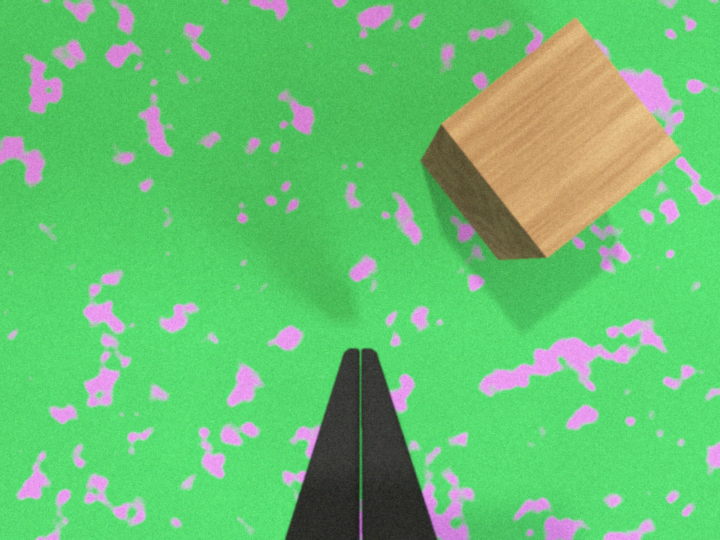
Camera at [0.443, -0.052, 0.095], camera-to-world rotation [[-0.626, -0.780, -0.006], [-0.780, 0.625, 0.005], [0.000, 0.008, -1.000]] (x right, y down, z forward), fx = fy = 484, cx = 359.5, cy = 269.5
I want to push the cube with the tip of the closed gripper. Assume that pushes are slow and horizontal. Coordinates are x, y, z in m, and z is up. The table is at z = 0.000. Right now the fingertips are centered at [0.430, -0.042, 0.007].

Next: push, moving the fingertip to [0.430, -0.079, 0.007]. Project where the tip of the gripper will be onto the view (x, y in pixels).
[521, 226]

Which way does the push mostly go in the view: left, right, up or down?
right

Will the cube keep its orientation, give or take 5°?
No

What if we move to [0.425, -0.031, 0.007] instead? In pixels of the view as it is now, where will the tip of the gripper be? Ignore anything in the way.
[333, 414]
